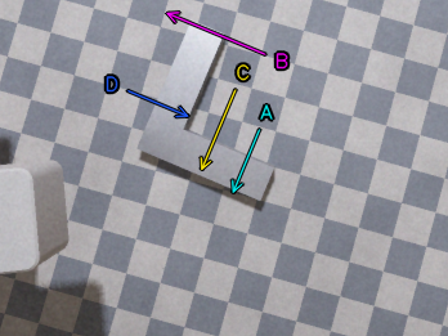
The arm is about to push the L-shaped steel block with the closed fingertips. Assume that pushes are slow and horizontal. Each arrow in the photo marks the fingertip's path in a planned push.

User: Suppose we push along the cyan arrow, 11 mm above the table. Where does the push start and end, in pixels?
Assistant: From (259, 129) to (233, 191)

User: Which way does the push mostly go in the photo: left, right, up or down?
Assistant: down

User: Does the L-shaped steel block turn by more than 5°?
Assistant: Yes
